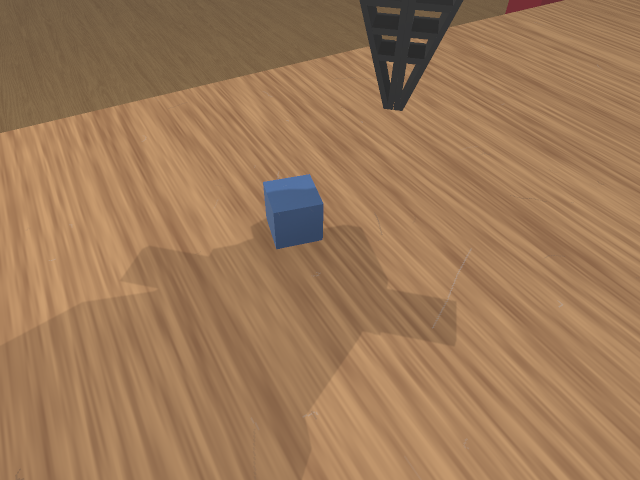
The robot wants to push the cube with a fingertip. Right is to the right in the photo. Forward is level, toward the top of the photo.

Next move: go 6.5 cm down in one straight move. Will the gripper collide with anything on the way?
Yes
